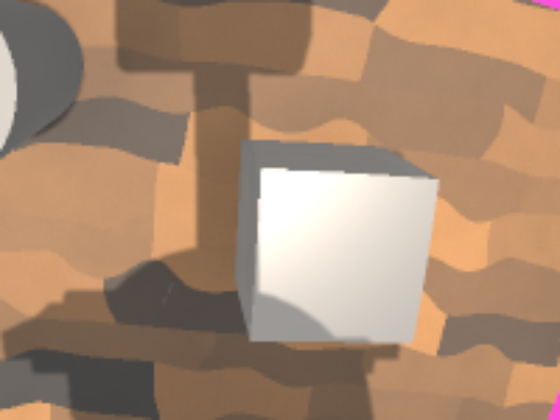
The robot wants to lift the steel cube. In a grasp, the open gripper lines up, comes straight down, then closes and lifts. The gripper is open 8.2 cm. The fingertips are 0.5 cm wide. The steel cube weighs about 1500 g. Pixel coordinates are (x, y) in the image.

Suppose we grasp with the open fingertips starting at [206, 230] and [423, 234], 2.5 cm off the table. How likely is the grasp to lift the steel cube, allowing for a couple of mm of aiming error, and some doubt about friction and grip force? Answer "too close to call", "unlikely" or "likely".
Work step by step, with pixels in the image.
Way in: clear.
The fingers overlap it by 3.2 cm from their tips.
Width at the pads: 5.7 cm
Once gripped, the pads press on it head-on.
Weight: about 1500 g
Center of mass: [324, 234], 0.1 cm horizontally from the middle of where it's gripped
The pads can hold that.
Answer: likely
